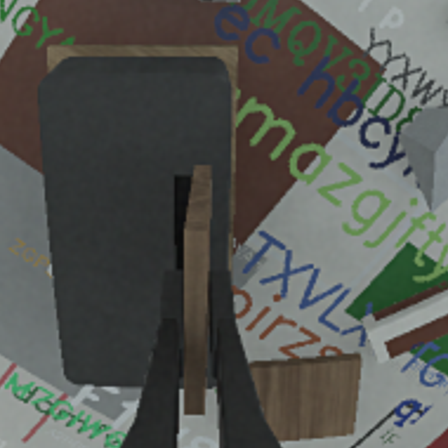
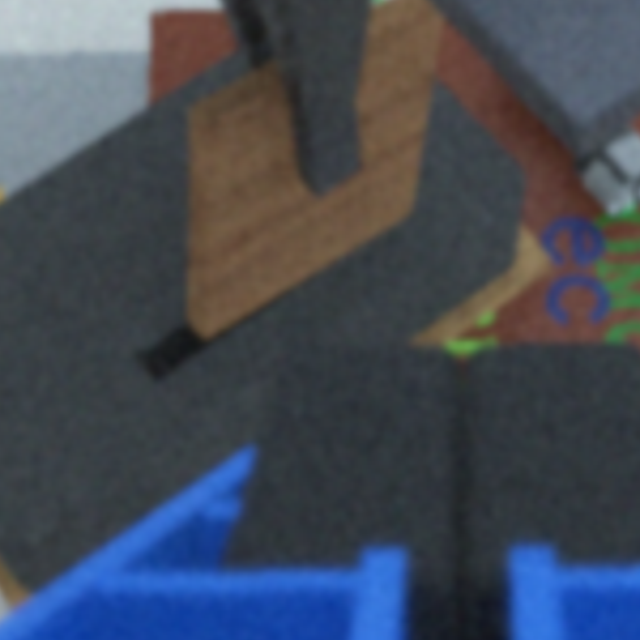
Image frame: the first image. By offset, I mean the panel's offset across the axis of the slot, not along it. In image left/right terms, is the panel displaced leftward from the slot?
No
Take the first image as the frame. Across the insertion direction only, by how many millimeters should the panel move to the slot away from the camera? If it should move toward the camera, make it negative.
+6.8 mm
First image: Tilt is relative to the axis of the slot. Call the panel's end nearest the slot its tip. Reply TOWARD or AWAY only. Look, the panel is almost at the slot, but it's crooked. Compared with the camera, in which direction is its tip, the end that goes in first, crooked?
AWAY
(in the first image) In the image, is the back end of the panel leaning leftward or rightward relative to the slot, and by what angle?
Leftward, 2°
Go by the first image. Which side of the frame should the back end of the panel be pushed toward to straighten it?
Right
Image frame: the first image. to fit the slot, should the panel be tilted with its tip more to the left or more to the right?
left
